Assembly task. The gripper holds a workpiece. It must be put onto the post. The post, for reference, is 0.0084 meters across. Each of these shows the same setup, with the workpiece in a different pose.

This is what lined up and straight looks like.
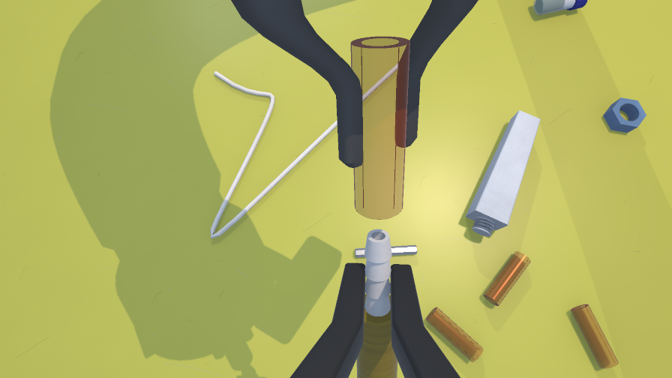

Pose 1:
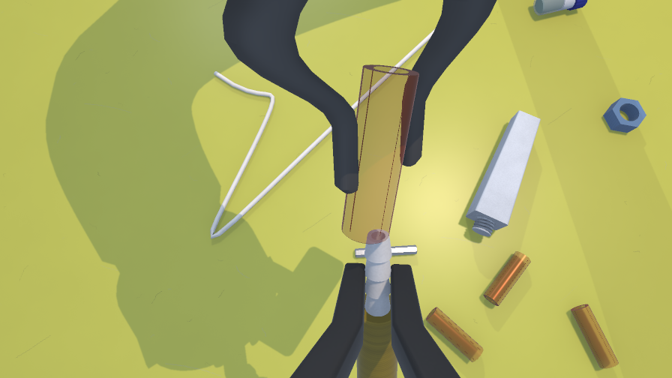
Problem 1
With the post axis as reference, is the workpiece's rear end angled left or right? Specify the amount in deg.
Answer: 8 degrees right

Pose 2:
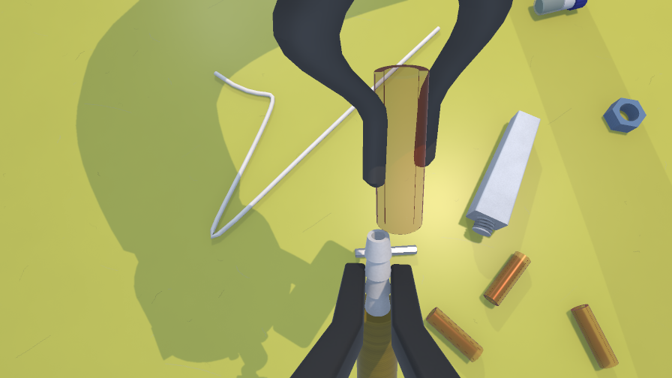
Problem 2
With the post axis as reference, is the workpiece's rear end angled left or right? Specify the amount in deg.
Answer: 1 degree left

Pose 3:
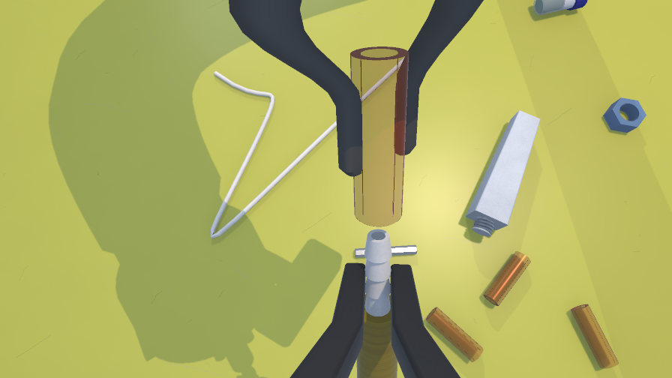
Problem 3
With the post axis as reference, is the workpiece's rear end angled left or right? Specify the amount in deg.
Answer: 0 degrees

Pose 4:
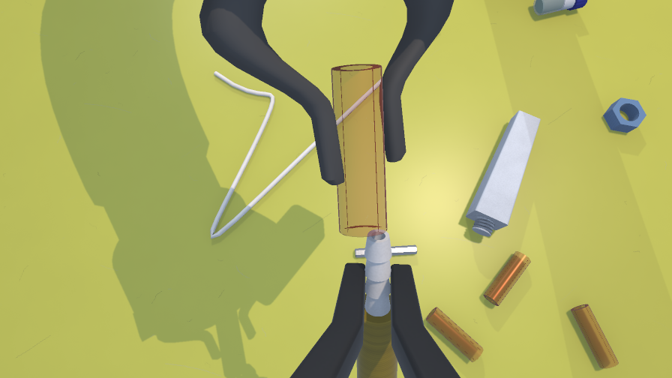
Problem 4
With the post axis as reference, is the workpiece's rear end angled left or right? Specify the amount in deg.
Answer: 2 degrees left

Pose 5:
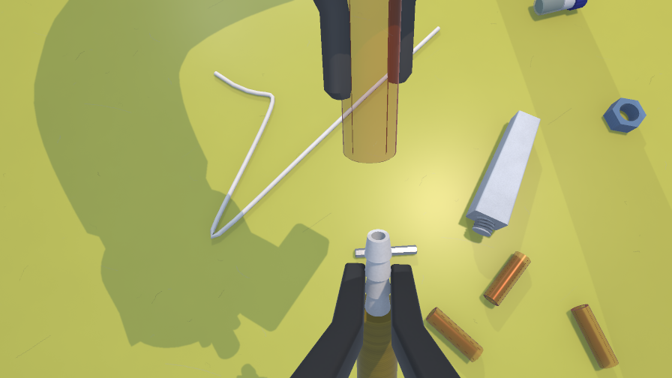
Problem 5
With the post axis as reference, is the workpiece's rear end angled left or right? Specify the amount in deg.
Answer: 0 degrees

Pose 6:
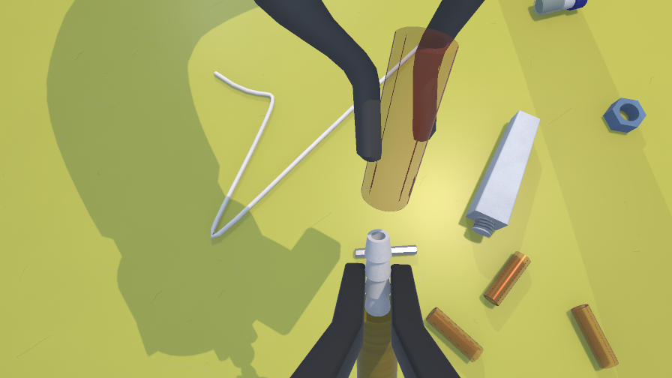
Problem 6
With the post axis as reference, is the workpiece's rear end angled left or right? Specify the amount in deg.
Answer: 10 degrees right

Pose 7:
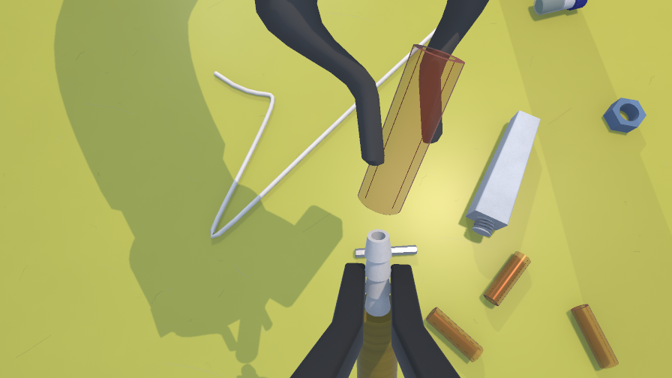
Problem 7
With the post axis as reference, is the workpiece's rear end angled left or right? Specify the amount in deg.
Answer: 19 degrees right
